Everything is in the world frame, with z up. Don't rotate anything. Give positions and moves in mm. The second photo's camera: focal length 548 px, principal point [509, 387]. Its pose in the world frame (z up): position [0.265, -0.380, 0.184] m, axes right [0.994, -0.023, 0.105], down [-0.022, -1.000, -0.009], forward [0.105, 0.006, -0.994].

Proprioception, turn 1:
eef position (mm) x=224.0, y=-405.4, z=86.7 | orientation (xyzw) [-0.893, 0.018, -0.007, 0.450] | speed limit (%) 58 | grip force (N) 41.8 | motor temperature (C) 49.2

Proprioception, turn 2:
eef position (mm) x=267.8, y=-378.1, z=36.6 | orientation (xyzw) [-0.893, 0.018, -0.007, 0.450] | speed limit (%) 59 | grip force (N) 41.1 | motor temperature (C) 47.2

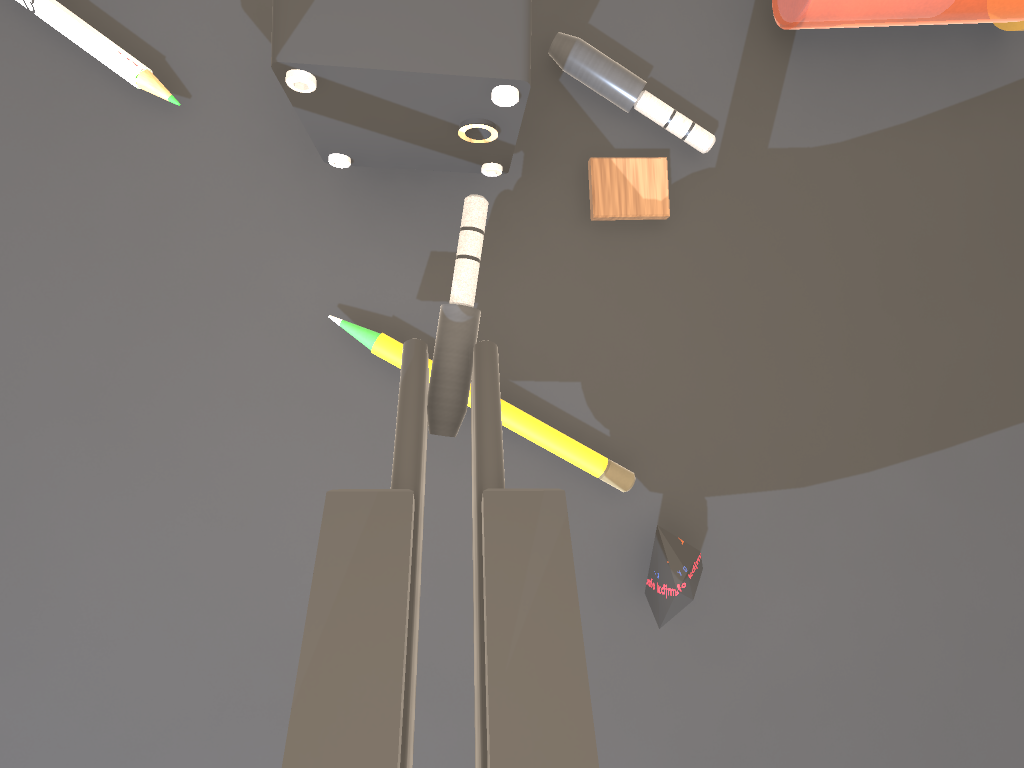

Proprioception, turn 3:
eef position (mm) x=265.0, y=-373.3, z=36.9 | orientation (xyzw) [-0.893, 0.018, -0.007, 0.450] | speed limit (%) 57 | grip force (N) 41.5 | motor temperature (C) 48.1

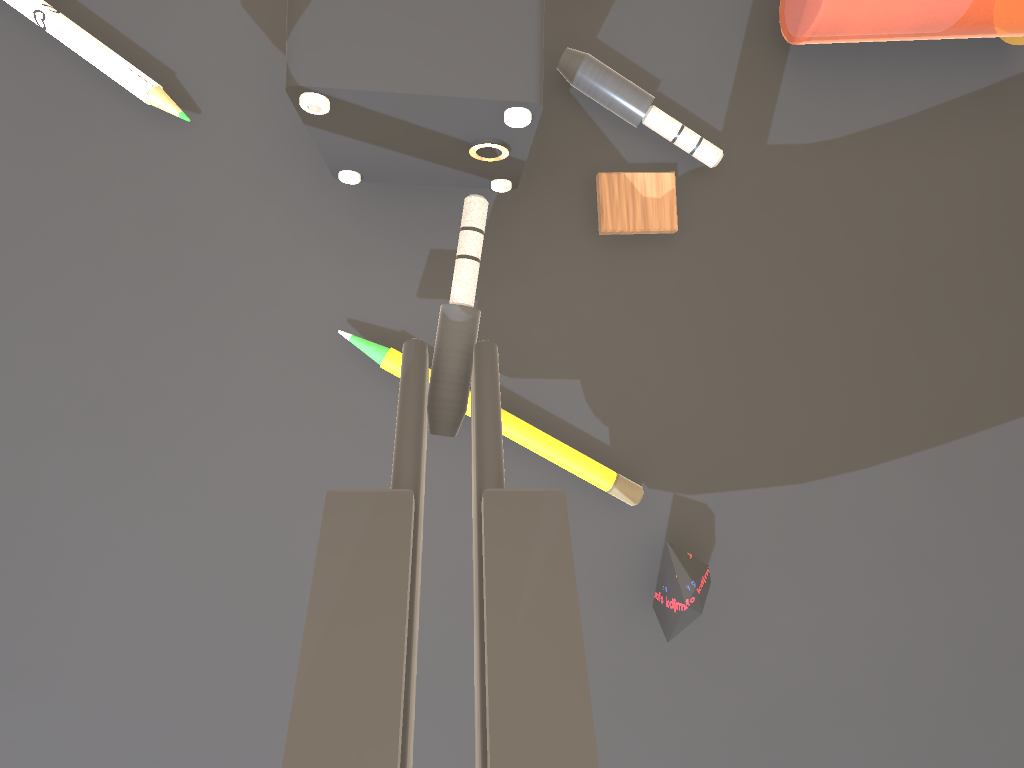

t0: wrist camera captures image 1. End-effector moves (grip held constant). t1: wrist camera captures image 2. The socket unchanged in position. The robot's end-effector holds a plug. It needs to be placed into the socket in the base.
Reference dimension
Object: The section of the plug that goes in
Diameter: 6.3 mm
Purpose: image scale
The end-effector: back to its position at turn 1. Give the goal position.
x=224.0, y=-405.4, z=86.7

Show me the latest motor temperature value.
48.1 C
